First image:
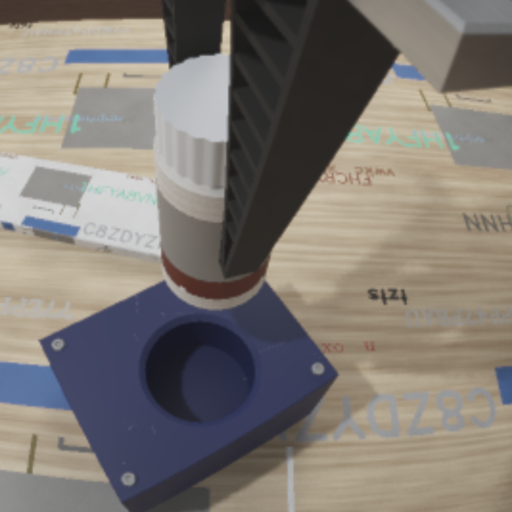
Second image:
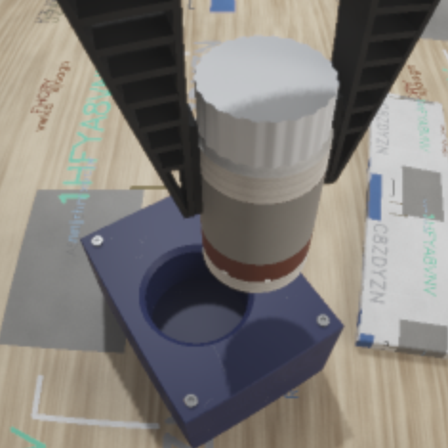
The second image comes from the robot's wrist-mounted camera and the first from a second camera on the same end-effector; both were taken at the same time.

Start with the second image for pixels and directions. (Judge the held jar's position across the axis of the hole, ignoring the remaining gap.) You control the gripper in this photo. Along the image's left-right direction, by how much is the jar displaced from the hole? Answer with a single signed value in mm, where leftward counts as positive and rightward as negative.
-18.6 mm
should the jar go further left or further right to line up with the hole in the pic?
further left
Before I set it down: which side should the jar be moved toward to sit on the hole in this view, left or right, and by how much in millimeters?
Left, 18.6 millimeters
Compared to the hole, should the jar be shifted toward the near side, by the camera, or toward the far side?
Toward the far side, 3.0 mm.
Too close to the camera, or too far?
Too close.
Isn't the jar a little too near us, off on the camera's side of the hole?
Yes
